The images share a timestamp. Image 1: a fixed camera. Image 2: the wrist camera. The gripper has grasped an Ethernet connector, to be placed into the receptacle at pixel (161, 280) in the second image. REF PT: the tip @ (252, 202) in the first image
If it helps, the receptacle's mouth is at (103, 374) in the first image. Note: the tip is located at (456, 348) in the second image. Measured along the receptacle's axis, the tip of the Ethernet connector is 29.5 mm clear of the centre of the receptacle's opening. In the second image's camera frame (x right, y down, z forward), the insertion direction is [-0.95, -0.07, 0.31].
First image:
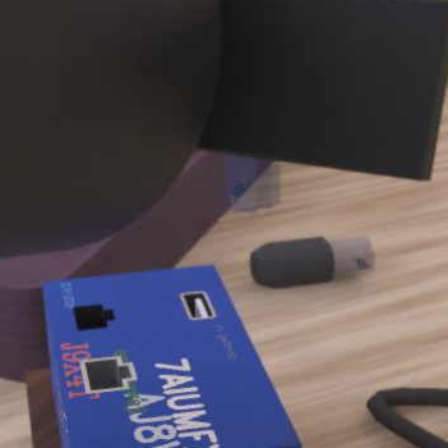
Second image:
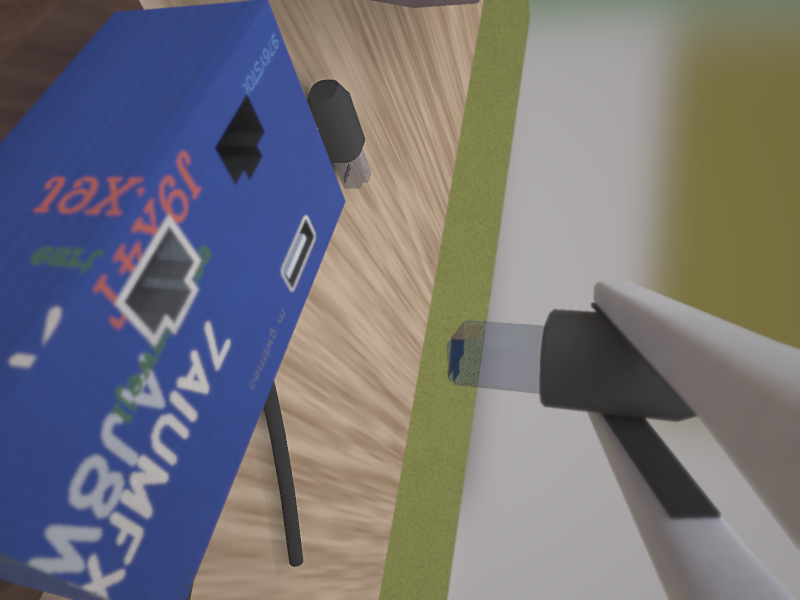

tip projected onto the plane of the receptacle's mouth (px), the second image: (299, 333)
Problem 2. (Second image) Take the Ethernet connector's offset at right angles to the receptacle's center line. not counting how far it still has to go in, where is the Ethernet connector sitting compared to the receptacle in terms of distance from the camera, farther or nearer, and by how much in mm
farther, 39.5 mm
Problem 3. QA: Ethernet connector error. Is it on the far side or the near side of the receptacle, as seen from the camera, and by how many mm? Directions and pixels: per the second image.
Far side, 39.5 mm
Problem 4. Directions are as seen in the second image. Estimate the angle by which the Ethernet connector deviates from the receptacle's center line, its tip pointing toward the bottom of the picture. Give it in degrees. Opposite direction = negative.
1
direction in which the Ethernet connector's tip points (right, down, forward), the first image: [0.07, 0.87, 0.50]
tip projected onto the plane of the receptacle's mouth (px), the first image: (251, 321)
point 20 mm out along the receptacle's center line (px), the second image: (304, 290)
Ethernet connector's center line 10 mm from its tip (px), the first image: (251, 158)
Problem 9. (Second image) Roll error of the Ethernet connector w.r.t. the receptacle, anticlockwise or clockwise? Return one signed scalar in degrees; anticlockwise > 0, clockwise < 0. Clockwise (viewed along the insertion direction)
-37
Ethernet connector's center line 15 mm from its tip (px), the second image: (546, 356)
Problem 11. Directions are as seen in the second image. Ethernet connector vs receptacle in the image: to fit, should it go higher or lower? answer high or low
high
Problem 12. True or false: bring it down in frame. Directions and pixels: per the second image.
False
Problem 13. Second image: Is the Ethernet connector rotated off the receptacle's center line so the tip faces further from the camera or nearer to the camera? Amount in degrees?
further, 1 deg
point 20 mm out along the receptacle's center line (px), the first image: (98, 291)
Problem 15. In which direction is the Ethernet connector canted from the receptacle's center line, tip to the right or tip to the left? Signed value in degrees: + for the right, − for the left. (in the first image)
1
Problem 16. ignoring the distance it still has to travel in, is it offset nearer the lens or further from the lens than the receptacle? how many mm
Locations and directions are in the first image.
further from the lens, 22.2 mm
